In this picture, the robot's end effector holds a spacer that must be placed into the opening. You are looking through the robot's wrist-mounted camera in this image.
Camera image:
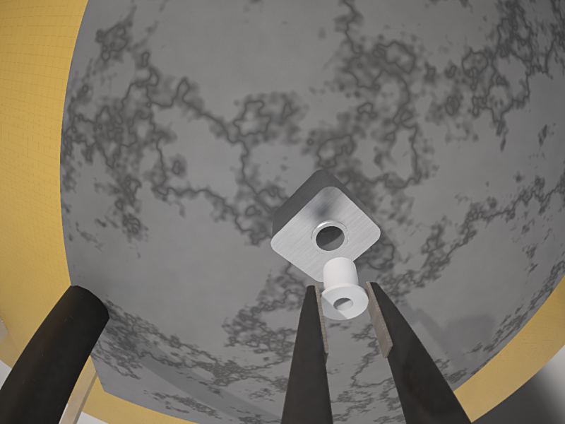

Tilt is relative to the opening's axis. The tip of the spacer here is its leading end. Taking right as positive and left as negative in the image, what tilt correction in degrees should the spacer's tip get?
-6°
